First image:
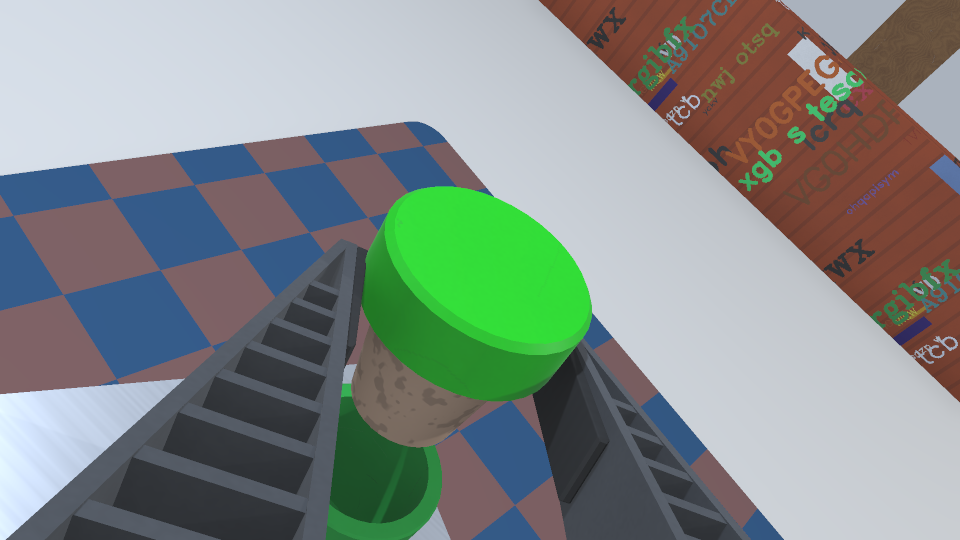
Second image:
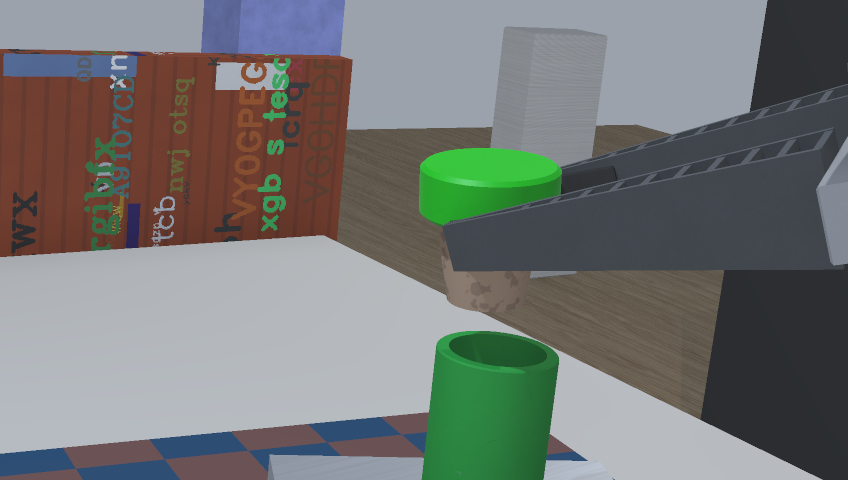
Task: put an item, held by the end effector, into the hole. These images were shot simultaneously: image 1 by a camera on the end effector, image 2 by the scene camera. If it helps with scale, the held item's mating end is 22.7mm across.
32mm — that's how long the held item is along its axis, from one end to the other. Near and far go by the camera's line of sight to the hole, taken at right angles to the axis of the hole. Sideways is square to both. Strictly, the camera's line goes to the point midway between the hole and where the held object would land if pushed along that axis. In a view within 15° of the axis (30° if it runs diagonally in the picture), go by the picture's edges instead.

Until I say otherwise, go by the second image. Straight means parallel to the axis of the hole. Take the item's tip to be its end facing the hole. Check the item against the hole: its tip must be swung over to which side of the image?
Left
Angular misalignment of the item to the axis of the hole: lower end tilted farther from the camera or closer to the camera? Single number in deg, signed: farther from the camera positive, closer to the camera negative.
4
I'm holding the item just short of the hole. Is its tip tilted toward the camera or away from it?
Away from the camera.
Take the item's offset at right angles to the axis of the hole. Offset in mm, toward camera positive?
-1.6 mm
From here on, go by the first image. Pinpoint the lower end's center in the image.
(405, 398)
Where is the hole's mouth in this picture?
(366, 456)
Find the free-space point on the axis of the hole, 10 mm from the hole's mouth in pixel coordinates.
(394, 425)
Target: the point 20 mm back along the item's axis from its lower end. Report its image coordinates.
(458, 316)
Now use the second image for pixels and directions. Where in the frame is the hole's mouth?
(497, 350)
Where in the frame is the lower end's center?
(485, 298)
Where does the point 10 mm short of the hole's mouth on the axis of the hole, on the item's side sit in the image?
(502, 308)
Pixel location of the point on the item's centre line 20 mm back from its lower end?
(489, 215)
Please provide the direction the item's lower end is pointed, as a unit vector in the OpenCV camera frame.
[-0.02, 0.95, 0.31]
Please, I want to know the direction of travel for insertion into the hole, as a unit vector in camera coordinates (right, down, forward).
[-0.10, 0.96, 0.24]
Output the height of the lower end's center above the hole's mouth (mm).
11.5
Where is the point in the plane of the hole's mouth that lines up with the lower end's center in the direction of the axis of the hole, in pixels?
(480, 345)
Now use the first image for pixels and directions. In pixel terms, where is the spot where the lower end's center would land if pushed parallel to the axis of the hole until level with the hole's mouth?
(373, 435)
